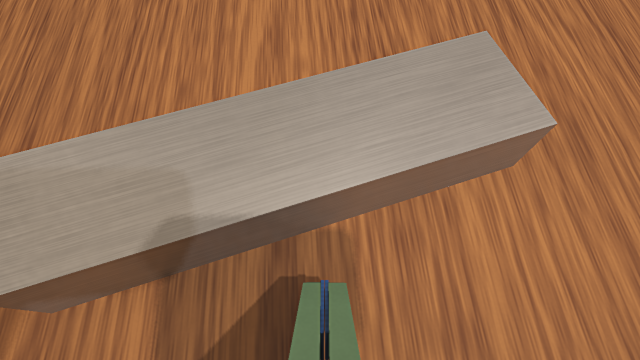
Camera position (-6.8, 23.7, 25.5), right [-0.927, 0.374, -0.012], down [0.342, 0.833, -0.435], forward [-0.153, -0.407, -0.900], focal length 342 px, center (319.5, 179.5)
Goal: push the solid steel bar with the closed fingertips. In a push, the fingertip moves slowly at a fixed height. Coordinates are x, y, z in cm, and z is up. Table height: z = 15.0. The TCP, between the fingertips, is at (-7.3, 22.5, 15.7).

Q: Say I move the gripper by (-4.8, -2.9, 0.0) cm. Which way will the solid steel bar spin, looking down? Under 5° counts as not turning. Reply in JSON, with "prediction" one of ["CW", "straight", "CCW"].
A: {"prediction": "CCW"}
